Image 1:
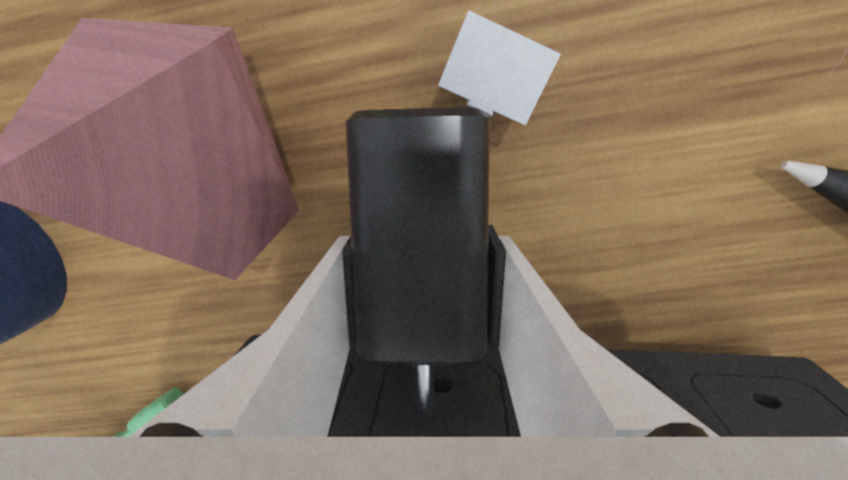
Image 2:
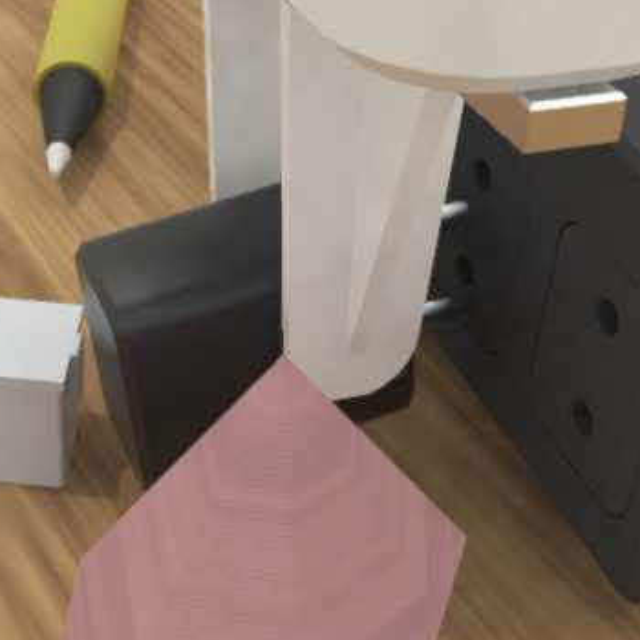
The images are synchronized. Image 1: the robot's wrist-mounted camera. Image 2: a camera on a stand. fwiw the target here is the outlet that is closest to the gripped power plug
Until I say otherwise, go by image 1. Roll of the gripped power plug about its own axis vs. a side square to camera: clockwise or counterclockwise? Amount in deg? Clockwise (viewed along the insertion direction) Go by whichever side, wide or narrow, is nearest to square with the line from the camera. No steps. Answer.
clockwise, 4°

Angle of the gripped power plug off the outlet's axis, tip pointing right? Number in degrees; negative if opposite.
1

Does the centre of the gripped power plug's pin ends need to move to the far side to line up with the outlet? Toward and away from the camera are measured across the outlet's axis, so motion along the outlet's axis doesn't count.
no

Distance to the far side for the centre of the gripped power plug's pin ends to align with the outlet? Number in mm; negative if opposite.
-3.9

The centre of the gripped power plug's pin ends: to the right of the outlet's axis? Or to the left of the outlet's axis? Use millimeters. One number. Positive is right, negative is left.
-3.1

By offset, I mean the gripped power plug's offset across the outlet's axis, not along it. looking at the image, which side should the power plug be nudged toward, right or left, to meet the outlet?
right

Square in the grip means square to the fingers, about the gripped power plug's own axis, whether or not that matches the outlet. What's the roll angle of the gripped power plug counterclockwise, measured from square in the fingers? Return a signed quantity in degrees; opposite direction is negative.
-4

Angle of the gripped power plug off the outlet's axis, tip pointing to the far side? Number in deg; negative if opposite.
-10

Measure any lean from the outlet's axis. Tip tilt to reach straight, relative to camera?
10° away from the camera.
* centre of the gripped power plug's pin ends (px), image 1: (427, 392)
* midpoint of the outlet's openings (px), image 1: (440, 410)
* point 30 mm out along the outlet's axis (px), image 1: (442, 295)
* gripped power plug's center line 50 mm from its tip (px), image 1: (423, 180)
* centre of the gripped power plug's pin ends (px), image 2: (467, 256)
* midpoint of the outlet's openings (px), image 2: (473, 225)
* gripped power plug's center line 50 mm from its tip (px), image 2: (184, 348)
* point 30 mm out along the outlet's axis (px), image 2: (305, 250)
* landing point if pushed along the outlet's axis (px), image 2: (478, 254)
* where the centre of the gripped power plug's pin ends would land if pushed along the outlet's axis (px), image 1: (427, 399)

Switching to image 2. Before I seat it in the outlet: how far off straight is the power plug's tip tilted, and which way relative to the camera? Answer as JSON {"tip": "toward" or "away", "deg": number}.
{"tip": "toward", "deg": 5}

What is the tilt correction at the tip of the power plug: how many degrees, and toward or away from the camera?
5° away from the camera
